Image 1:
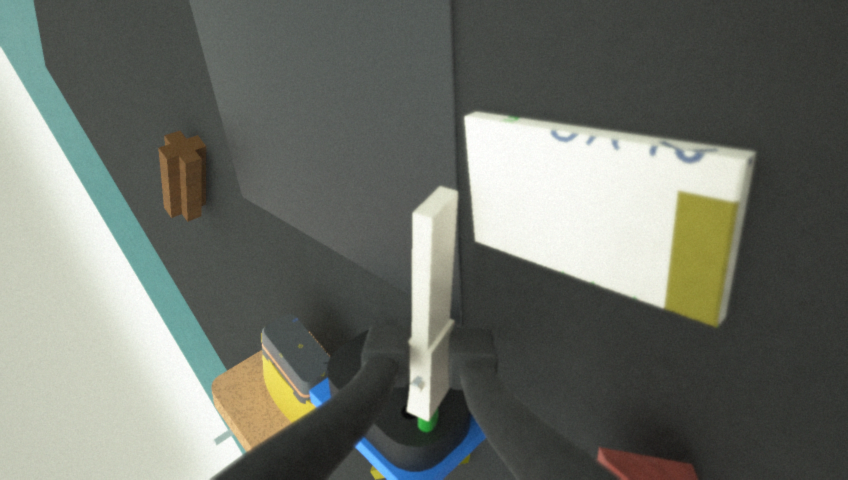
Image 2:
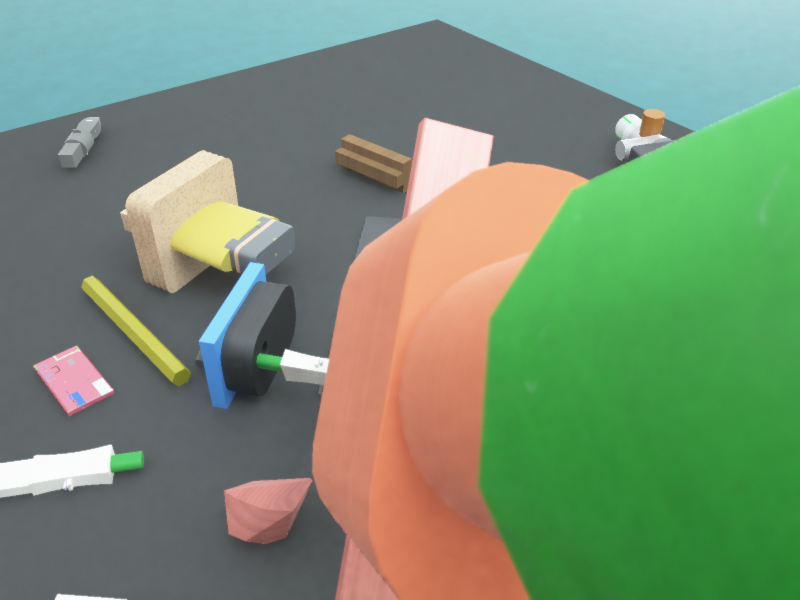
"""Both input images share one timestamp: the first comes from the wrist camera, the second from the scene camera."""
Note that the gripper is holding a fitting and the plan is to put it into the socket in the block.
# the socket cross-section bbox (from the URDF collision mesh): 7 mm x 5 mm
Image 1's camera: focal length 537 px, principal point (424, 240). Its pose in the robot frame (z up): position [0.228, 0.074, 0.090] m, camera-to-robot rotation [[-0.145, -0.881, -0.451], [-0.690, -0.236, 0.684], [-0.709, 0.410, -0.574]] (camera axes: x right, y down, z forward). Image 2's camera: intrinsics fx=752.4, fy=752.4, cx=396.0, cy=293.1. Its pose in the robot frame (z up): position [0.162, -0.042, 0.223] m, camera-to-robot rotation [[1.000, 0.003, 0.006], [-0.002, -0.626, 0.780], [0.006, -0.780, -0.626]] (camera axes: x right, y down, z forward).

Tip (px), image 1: (427, 422)
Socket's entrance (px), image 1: (412, 409)
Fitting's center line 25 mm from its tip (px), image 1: (430, 365)
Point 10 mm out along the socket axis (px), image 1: (412, 388)
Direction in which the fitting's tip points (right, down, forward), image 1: [-0.02, 0.80, 0.60]
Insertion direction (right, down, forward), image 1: [-0.02, 0.80, 0.60]
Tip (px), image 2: (259, 360)
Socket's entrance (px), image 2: (264, 349)
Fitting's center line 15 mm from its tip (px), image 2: (296, 367)
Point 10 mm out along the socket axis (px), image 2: (289, 353)
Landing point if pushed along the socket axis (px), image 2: (258, 360)
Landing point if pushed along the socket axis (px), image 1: (427, 422)

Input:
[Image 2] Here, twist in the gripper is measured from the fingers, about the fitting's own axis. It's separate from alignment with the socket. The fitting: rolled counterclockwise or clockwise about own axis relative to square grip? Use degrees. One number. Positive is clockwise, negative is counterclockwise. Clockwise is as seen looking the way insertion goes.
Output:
26

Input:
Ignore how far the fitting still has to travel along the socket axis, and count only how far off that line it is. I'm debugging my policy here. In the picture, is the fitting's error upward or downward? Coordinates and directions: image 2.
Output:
Downward

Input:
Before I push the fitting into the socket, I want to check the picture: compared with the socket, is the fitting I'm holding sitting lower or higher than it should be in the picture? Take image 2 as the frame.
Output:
lower

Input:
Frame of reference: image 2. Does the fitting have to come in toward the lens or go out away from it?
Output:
out

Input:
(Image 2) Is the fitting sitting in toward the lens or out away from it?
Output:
in

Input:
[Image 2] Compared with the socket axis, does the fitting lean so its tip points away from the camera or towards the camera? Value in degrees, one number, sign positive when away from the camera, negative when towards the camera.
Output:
0

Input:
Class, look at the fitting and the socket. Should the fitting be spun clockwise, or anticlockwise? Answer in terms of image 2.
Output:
clockwise

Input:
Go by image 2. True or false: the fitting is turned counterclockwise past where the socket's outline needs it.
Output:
True
